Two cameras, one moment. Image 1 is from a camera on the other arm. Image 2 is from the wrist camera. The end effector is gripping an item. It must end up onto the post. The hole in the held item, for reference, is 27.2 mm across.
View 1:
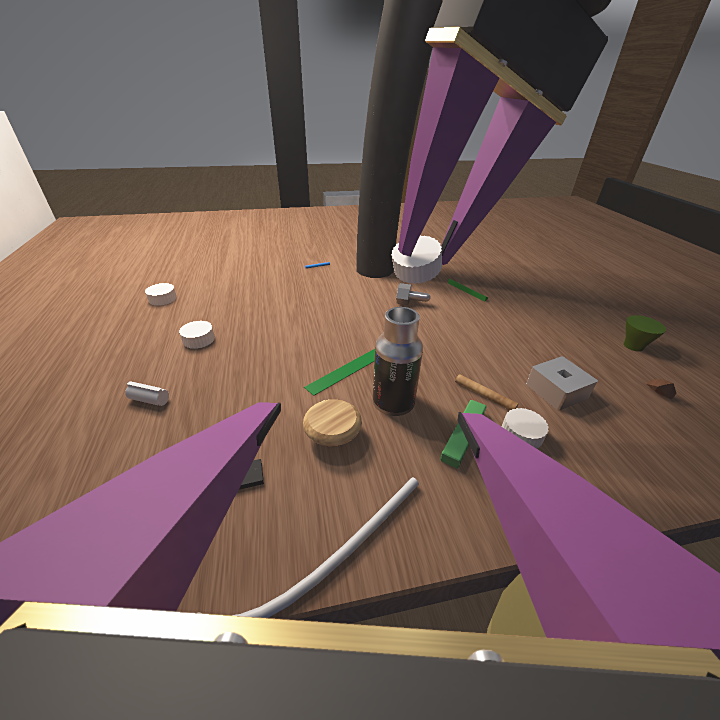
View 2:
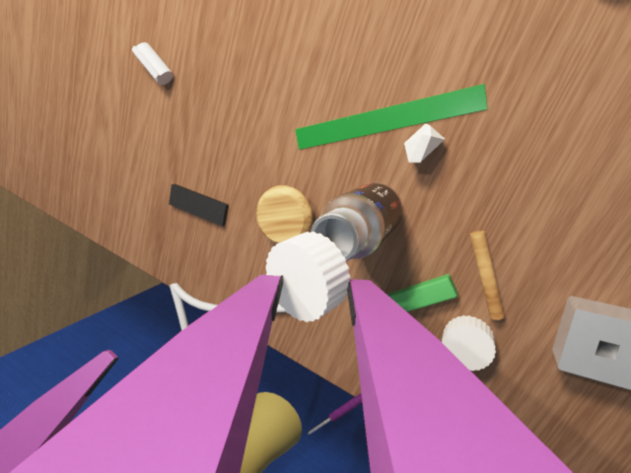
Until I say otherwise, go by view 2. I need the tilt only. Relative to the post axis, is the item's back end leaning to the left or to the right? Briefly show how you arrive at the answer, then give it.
Leading end at [317, 270]
10 mm back along its center line: [301, 278]
If it were straight, that would be at [308, 278]
The difference has a component of 7.3 px to the left
At about 2.35 px/mm, that's 7.3 / 2.35 = 3.1 mm
Its back end leans asin(3.1 / 10) = 18° that way, so its leading end points to the right
So: left
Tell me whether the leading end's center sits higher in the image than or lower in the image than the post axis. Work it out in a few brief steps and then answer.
Leading end at [317, 270], post at [333, 239]
Gap along the axis ≈ 38.1 mm
Pushed straight on, it lands at [346, 246]
Its miss has a component of 6.1 px toward the bottom of the picture
Scale that way ≈ 1.91 px/mm
Offset = 6.1 / 1.91 = 3.2 mm
So: lower
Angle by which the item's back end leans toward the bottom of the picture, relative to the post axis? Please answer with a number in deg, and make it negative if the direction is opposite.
+6
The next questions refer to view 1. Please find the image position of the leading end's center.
[417, 267]
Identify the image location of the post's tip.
[402, 315]
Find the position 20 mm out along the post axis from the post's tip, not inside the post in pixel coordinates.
[404, 291]
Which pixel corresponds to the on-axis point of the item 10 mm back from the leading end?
[416, 255]
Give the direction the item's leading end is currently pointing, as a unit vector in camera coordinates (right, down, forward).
[0.20, 0.60, 0.78]
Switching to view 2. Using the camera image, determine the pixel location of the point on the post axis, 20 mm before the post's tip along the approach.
[318, 249]
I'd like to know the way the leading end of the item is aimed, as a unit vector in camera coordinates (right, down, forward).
[0.67, -0.27, 0.70]
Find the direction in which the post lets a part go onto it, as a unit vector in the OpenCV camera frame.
[0.40, -0.21, 0.89]
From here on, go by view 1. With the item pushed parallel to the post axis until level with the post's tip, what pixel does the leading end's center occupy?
[412, 314]
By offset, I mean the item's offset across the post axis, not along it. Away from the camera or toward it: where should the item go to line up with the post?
Toward it
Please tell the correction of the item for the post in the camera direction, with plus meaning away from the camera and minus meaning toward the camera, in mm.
-2.0 mm
